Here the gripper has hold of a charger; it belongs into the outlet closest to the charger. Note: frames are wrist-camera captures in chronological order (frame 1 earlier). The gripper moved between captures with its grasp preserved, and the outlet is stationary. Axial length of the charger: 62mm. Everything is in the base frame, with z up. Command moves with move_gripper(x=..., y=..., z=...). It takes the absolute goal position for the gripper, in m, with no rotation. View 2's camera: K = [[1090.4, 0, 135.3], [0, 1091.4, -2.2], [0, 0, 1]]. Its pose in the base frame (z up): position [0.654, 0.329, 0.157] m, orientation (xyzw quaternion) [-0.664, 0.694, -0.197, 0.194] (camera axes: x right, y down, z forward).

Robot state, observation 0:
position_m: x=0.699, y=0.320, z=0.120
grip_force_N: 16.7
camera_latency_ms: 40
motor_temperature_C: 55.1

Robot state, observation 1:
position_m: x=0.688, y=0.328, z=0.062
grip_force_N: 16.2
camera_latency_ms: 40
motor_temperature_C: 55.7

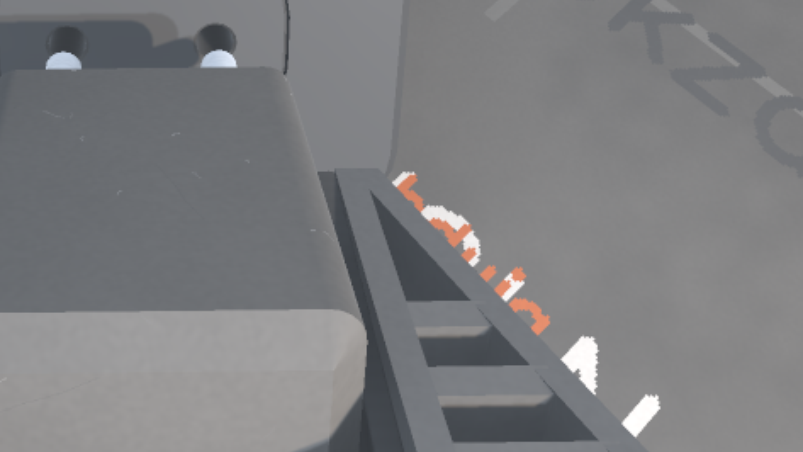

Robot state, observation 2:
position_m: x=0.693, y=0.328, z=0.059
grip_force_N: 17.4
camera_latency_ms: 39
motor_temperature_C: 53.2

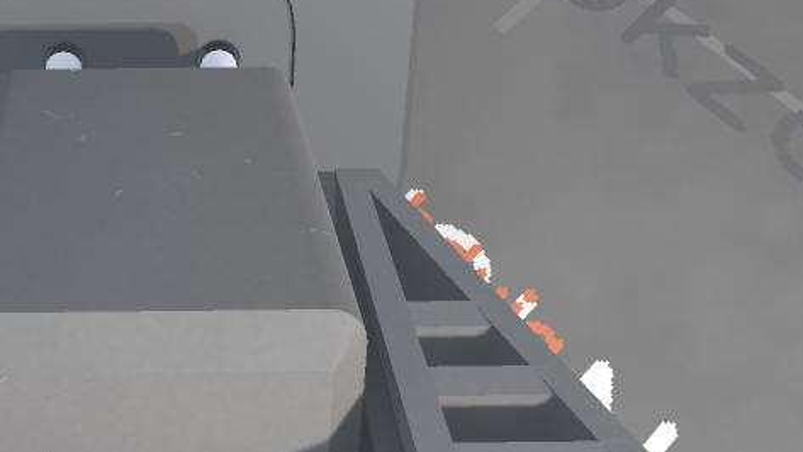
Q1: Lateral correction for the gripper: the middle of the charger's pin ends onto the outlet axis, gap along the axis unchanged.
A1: move_gripper(x=0.693, y=0.328, z=0.059)
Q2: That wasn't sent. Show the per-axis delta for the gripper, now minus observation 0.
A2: x=-0.006, y=0.008, z=-0.061
